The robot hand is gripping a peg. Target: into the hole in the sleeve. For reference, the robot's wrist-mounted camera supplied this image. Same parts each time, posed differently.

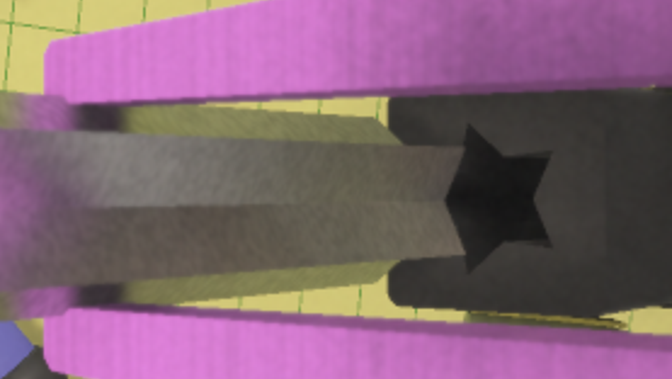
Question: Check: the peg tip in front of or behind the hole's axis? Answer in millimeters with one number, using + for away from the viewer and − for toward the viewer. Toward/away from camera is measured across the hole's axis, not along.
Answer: 0.0
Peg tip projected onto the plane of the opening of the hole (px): (490, 198)

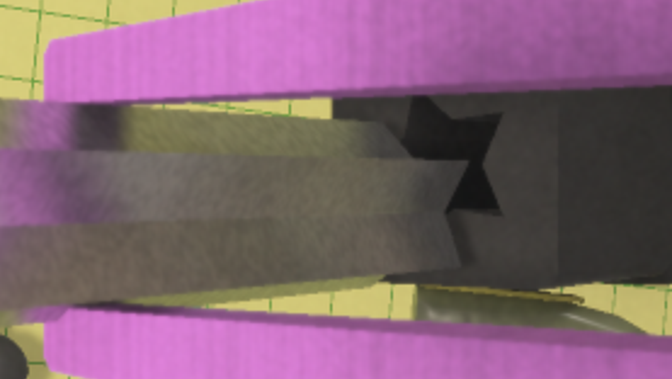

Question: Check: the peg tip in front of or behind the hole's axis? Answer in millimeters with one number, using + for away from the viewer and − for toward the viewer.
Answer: 0.3
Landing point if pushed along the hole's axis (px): (436, 206)

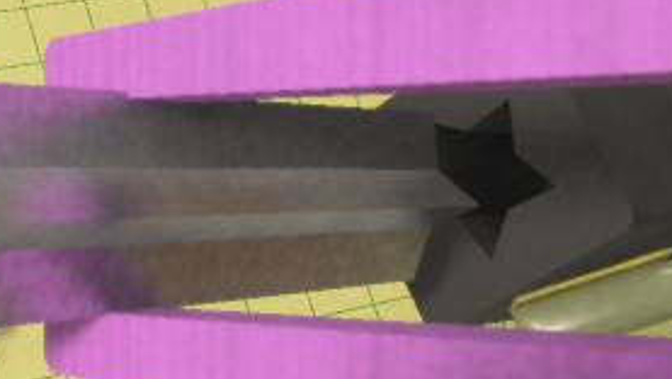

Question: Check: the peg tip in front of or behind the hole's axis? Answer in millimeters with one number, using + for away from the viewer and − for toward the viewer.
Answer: 3.1
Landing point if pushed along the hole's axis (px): (452, 192)

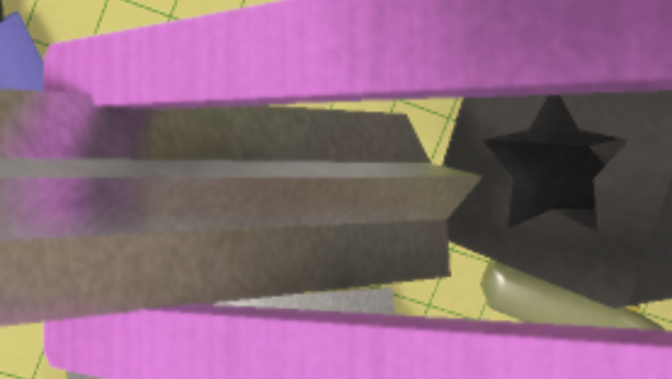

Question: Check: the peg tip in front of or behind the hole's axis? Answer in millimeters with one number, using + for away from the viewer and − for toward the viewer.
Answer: 4.7
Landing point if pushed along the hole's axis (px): (518, 200)

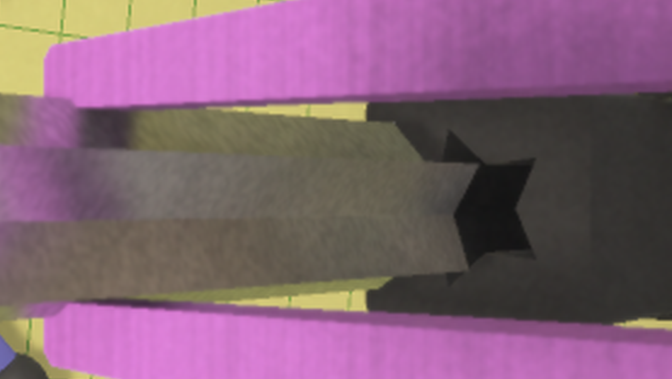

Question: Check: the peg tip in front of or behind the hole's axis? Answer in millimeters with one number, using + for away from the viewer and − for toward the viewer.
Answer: 0.0
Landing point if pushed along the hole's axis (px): (471, 207)

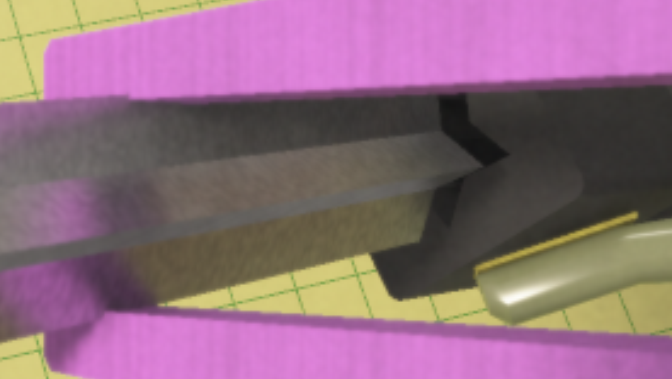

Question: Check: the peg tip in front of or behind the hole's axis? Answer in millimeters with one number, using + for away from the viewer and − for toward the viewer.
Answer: -2.3
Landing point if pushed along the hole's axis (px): (450, 151)

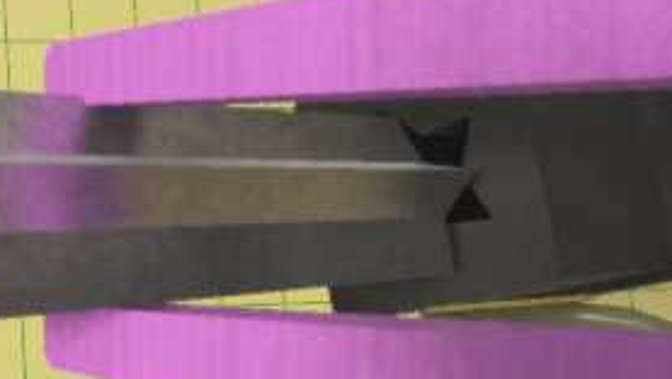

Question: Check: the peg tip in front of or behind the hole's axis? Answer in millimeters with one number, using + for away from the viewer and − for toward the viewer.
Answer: -0.5
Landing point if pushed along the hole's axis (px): (422, 205)

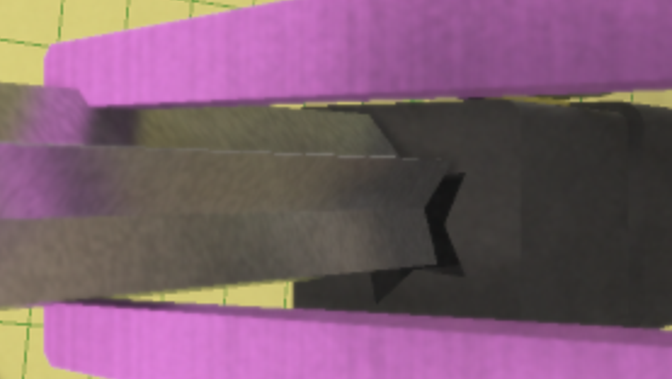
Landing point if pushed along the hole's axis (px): (399, 199)
